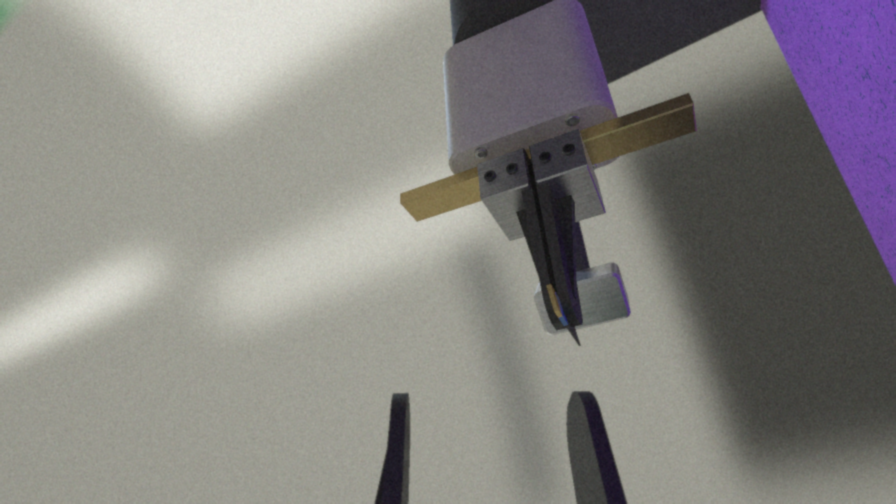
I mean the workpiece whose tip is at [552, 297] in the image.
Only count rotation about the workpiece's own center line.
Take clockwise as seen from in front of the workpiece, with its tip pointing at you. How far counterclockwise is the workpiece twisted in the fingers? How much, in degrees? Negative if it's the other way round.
6.9
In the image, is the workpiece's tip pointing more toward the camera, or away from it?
Toward
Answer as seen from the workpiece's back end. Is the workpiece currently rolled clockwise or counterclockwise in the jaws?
Clockwise
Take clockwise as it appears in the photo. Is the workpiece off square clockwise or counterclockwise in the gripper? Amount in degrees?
Counterclockwise, 6.9 deg
